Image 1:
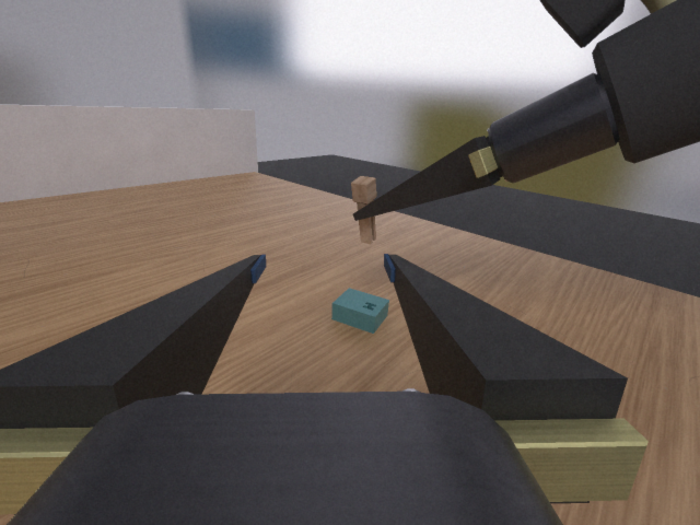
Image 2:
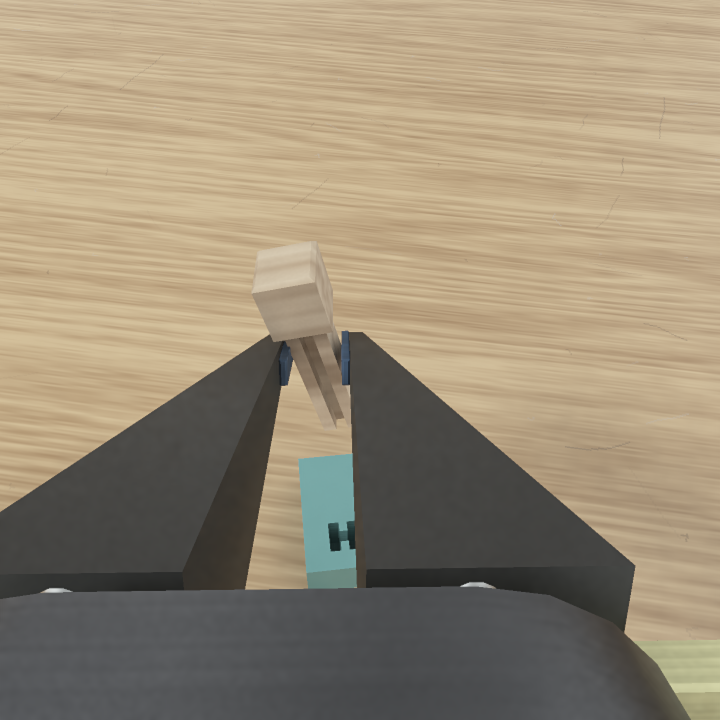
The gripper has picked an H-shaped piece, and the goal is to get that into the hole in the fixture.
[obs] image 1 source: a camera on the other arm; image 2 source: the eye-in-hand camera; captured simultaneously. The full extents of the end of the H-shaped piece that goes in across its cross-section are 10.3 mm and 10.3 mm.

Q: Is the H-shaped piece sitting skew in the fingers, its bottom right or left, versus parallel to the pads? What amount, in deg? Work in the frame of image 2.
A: 13 degrees right
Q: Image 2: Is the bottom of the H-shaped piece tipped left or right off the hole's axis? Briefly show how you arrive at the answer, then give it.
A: Bottom at [342, 413]
50 mm back along its center line: [292, 286]
If it were straight, that would be at [342, 288]
The difference has a component of 49.9 px left
At about 4.35 px/mm, that's 49.9 / 4.35 = 11.5 mm
Its upper end leans asin(11.5 / 50) = 13° that way, so its bottom points right
=> right
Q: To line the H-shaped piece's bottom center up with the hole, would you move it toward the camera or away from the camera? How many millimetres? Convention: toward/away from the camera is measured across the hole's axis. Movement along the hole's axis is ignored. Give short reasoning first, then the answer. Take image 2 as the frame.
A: Image 2: bottom at [342, 413], hole at [344, 535]
Image 1: bottom at [368, 240], hole at [369, 306]
Let g be the gap along the axis, d the offset away from image 2's camera, and s the offset to the right in image 2
s ≈ -0.6 mm
In image 2 it looks 33.8 mm out along the axis: 0.41 g + 0.91 d = 33.8
In image 1 it looks 58.1 mm out along the axis: 0.85 g + 0.24 d + 0.47 s = 58.1
Solving: g = 66.7 mm, d = 7.1 mm
=> 7.1 mm toward
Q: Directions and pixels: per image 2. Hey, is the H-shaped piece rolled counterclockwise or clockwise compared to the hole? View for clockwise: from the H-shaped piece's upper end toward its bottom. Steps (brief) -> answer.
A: Across its bottom, its midline runs from [324, 416] to [359, 411]
Matched to the hole, that would run from [325, 417] to [359, 409]
So it's rolled about 6° clockwise
=> clockwise
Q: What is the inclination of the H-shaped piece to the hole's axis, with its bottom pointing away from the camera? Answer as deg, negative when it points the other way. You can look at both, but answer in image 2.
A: -2
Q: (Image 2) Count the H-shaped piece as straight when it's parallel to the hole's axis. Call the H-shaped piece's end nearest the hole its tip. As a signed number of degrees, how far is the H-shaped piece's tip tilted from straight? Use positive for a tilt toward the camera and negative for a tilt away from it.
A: +2°
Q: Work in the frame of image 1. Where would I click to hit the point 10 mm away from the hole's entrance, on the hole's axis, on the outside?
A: [370, 297]
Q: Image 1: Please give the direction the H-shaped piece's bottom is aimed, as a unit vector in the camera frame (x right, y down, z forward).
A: [0.11, 0.81, 0.58]
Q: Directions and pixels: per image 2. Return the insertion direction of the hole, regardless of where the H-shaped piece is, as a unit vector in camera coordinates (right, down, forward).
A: [-0.02, 0.64, 0.77]
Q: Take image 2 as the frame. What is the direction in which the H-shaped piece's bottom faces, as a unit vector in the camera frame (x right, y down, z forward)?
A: [0.21, 0.66, 0.72]
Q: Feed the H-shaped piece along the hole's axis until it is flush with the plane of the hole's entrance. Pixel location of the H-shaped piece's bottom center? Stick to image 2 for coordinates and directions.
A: [342, 518]
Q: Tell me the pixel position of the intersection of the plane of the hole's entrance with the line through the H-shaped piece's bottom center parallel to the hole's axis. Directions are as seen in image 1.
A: [363, 304]
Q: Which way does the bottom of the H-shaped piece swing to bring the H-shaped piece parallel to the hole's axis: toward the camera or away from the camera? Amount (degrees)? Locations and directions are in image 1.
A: 11 degrees toward
